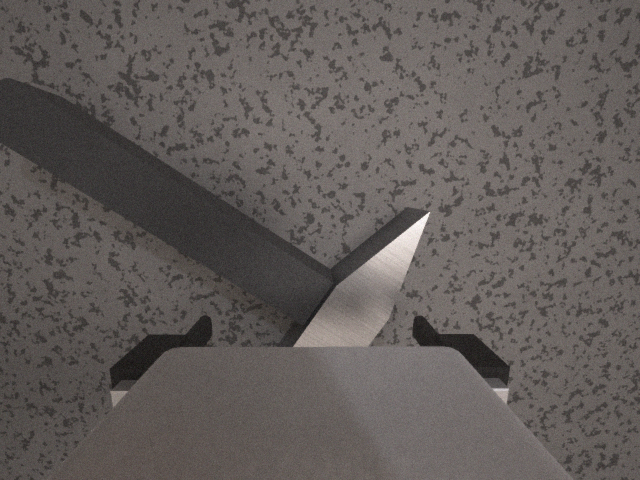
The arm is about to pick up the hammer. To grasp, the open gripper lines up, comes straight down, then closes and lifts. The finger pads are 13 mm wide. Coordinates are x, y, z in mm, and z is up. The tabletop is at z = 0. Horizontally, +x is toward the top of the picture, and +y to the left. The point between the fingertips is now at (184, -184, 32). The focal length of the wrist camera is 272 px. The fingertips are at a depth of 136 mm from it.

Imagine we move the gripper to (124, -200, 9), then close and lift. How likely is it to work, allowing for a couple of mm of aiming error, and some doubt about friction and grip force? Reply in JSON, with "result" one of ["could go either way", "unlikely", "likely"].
{"result": "unlikely"}

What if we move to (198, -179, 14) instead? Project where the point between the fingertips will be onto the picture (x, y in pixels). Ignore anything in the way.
(303, 286)

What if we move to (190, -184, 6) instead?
(313, 295)
